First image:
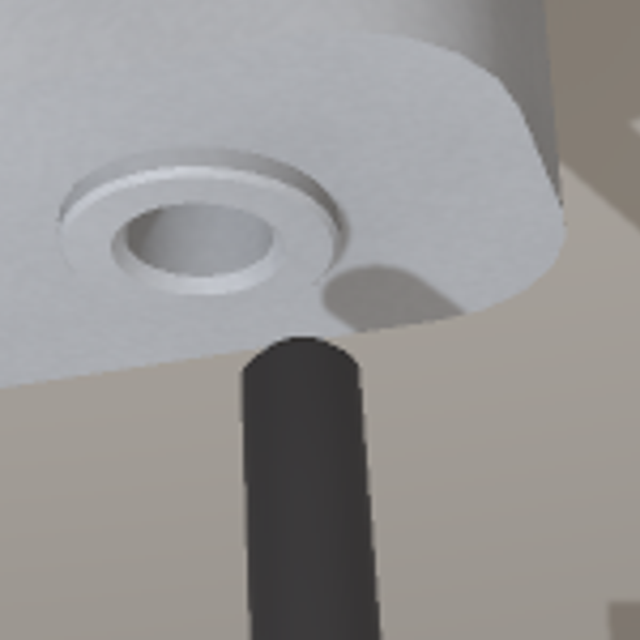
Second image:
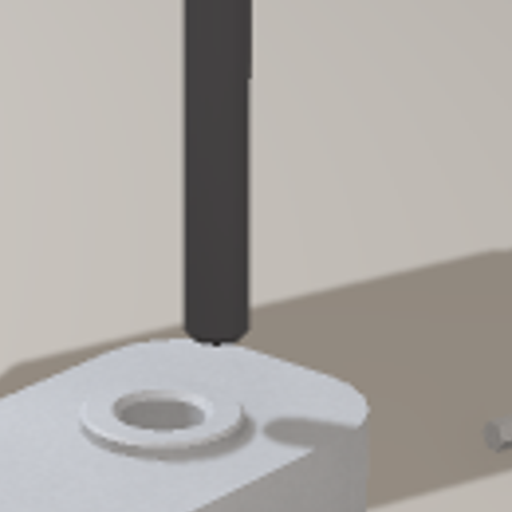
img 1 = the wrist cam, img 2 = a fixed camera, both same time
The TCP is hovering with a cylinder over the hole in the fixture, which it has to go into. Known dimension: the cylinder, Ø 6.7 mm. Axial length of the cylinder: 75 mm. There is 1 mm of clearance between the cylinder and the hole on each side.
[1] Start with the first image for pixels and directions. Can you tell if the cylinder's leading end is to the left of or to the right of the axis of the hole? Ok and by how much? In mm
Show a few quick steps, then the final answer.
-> Tip at (299, 360), hole at (198, 250)
Gap along the axis ≈ 6.5 mm
Pushed straight in, it lands at (300, 256)
Its miss has a component of 101.3 px to the right
Scale that way ≈ 17.3 px/mm
Offset = 101.3 / 17.3 = 5.9 mm
So: 5.9 mm right
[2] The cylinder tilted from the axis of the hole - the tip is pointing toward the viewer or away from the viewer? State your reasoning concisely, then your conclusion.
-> If it were straight, the cylinder would be seen about 62° from end-on
It's seen about 57° from end-on
Its rear end leans 62 - 57 = 5° toward the viewer, so its tip points away from the viewer
So: away
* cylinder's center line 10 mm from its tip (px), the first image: (309, 529)
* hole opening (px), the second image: (162, 409)
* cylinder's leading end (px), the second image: (216, 338)
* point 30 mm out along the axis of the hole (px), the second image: (162, 121)
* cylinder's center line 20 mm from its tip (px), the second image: (216, 141)
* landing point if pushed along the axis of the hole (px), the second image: (216, 399)
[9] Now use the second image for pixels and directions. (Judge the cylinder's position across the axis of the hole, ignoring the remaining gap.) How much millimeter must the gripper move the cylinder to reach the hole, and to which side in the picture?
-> 5.3 mm to the left
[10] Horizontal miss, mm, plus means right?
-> 5.3 mm
